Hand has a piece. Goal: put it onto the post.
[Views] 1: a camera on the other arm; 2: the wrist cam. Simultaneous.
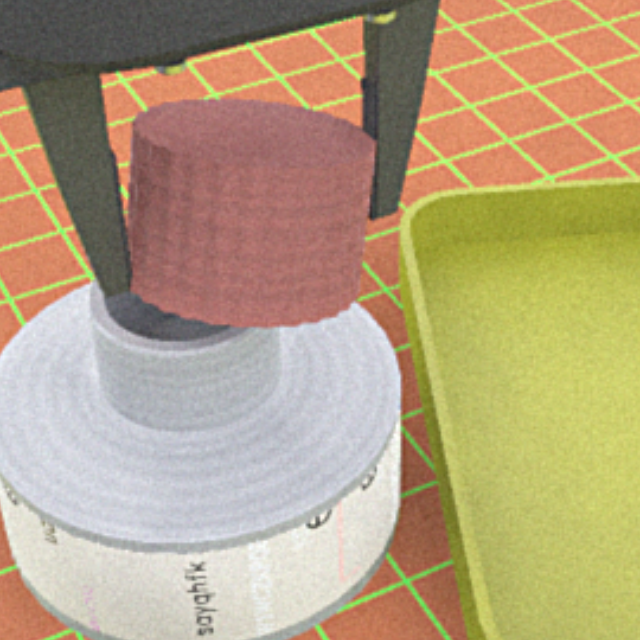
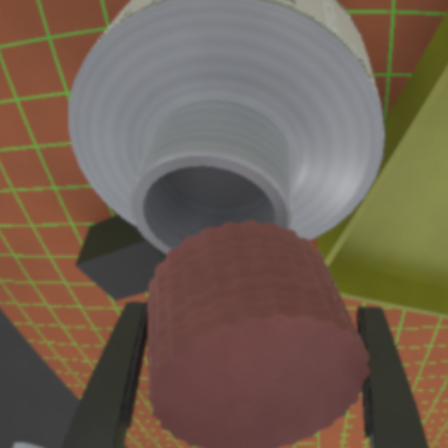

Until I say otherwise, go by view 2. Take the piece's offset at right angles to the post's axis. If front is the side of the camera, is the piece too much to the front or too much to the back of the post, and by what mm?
Too much to the back, 13.8 mm.
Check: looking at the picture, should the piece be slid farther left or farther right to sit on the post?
Farther left
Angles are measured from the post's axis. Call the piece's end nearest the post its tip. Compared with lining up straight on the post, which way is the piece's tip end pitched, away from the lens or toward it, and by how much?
Away from the lens, 15°
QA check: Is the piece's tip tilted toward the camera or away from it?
The tip is tilted 15° away from the camera.
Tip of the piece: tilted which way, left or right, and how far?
11° to the left
